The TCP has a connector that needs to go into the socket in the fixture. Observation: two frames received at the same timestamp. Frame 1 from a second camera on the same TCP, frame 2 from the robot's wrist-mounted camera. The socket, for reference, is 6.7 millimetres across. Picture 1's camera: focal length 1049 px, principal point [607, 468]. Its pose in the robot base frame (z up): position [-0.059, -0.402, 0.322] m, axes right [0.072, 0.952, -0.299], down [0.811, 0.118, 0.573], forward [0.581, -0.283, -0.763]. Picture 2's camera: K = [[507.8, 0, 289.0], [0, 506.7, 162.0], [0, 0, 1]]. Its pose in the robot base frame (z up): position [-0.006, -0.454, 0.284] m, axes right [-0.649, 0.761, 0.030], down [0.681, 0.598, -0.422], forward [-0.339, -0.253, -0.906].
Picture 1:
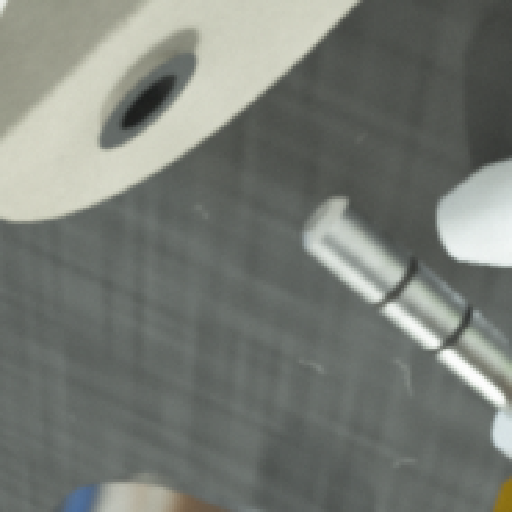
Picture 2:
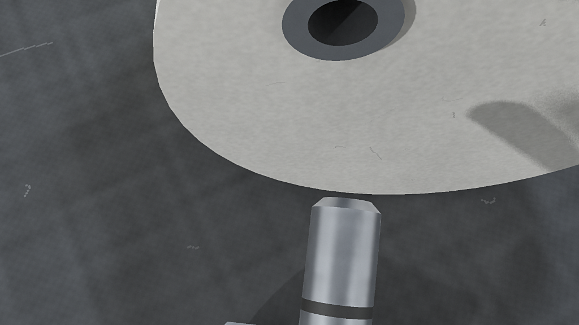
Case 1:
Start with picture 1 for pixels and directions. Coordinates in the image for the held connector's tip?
[317, 216]

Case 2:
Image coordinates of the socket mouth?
[148, 101]

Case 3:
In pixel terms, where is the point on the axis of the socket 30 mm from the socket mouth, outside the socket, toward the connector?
[401, 345]

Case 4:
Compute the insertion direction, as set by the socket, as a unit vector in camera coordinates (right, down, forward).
[-0.69, -0.68, -0.24]

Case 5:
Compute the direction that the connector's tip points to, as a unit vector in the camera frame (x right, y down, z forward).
[-0.65, -0.55, -0.52]

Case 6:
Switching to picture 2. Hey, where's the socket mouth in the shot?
[342, 23]

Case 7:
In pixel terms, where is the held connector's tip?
[347, 200]

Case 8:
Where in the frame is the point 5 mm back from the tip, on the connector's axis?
[341, 255]

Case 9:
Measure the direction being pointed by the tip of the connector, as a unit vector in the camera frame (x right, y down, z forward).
[0.12, -0.98, 0.16]

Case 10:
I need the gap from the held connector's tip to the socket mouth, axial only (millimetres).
16 mm

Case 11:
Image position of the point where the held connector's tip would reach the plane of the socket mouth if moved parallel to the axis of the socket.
[336, 56]

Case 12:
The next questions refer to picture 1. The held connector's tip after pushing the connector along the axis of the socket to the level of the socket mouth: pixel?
[183, 85]

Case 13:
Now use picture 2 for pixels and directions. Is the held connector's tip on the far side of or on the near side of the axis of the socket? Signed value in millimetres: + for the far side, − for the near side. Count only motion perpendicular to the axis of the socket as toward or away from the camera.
5

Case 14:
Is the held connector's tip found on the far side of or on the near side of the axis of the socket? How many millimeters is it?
Far side, 5 mm

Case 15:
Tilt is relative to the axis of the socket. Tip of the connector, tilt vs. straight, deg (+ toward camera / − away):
15°

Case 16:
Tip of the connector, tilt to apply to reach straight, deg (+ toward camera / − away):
-15°

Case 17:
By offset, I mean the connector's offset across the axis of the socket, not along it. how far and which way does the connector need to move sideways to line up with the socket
1 mm right

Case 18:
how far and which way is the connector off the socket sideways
1 mm left

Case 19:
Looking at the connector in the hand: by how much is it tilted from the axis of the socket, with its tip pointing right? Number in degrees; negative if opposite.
10

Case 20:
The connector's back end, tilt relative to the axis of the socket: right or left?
Left
